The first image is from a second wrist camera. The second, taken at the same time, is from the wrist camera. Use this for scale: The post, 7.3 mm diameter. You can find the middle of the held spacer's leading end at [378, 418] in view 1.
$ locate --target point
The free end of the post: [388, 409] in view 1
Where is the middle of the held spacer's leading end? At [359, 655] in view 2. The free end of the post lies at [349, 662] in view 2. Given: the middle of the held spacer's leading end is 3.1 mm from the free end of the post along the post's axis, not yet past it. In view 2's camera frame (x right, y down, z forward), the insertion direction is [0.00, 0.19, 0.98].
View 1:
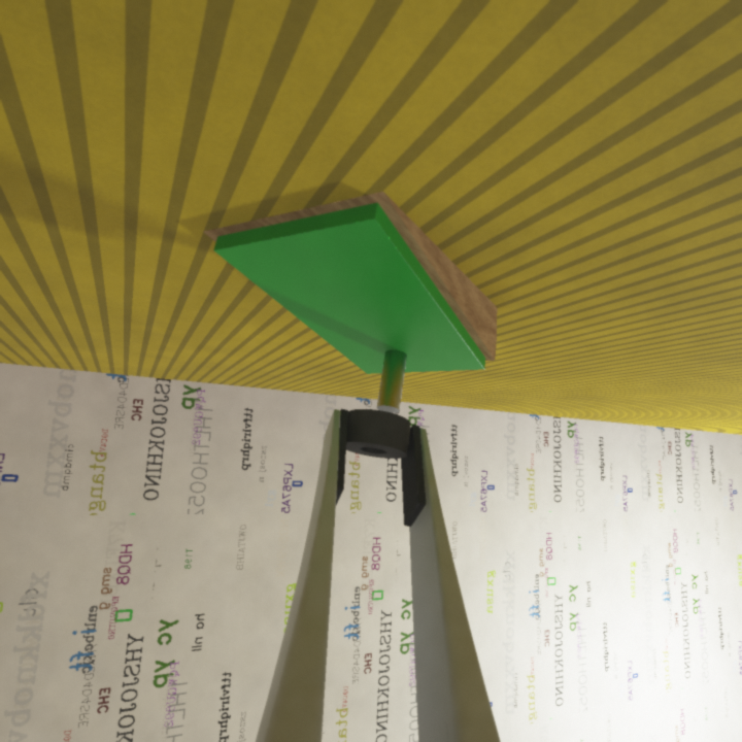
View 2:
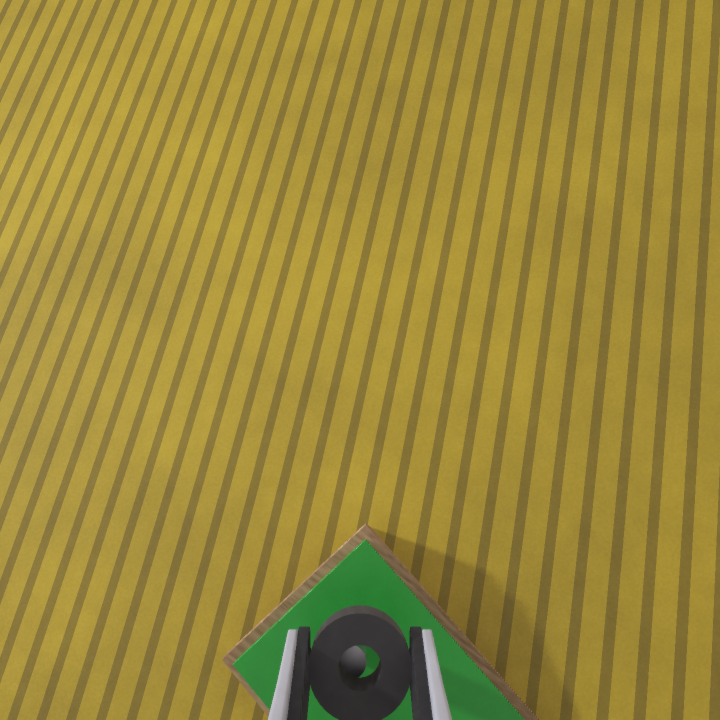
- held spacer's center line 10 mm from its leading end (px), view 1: [373, 449]
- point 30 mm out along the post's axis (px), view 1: [374, 505]
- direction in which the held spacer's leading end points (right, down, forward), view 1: [0.15, -0.93, 0.33]
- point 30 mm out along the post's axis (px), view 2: [347, 706]
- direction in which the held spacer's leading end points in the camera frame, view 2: [0.00, 0.20, 0.98]
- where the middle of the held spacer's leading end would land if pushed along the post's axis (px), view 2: [359, 652]
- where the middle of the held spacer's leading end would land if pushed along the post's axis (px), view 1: [379, 409]
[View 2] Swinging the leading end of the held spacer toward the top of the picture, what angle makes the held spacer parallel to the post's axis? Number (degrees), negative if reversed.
+0.6
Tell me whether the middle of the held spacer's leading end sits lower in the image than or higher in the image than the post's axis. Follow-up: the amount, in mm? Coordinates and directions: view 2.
2.0 mm higher
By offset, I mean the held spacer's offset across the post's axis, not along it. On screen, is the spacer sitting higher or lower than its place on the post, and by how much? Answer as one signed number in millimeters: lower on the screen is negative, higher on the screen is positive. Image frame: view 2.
+2.0 mm
